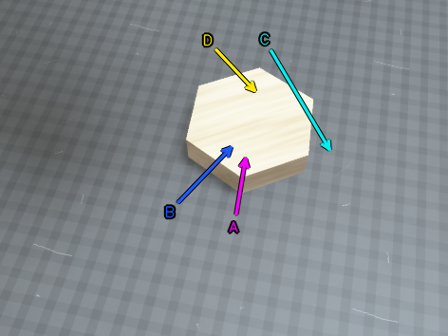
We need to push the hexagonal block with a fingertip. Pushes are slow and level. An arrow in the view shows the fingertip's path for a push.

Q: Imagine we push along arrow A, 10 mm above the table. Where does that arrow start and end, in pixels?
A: From (236, 213) to (245, 159)

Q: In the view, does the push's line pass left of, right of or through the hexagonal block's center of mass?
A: Through it

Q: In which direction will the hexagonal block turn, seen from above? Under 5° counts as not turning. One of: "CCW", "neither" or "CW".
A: neither
